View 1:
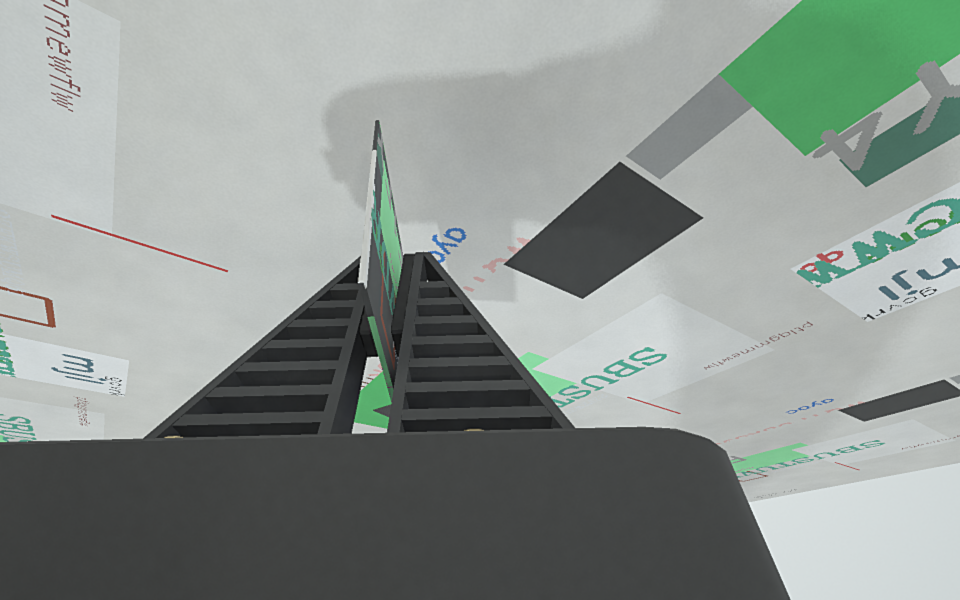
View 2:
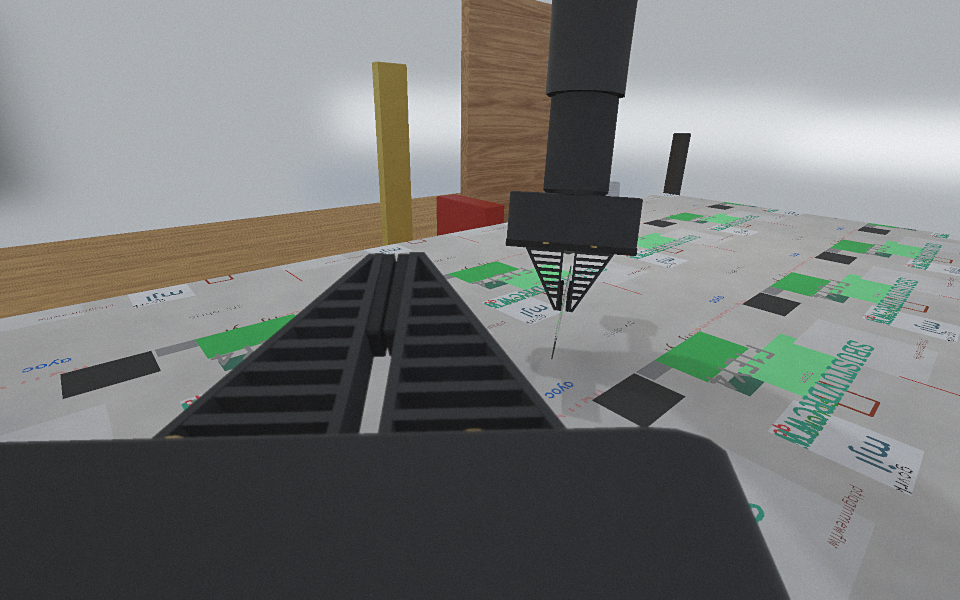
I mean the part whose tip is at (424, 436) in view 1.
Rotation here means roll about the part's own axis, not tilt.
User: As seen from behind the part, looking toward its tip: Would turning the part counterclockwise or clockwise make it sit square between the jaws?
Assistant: clockwise
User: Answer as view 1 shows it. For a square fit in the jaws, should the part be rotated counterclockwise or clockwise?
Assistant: clockwise
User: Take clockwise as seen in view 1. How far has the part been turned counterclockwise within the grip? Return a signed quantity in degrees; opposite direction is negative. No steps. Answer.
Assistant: +6
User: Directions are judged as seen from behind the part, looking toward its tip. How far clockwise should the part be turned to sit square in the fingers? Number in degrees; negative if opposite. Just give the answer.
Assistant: +6
